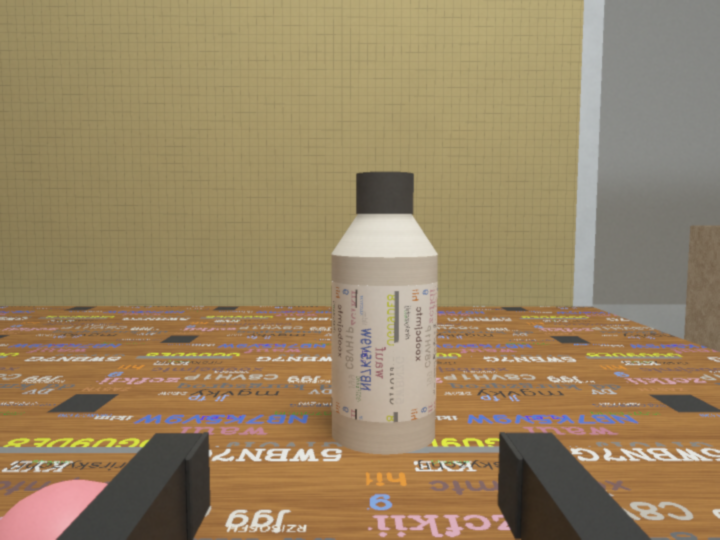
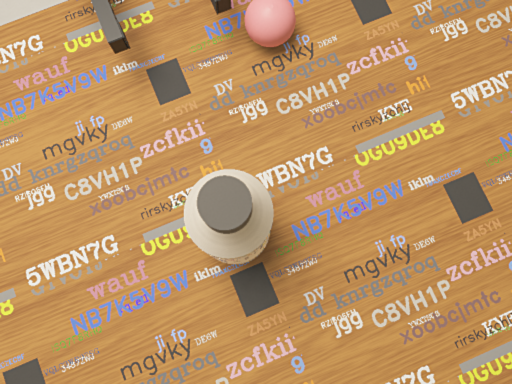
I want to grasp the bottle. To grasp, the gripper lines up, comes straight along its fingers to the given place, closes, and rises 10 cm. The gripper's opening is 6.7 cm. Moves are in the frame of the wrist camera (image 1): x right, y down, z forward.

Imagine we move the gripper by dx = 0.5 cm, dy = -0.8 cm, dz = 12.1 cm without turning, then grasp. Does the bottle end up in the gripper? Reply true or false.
false

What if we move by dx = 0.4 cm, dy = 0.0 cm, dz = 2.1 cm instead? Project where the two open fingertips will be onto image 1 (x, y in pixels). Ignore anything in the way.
(244, 440) and (491, 440)
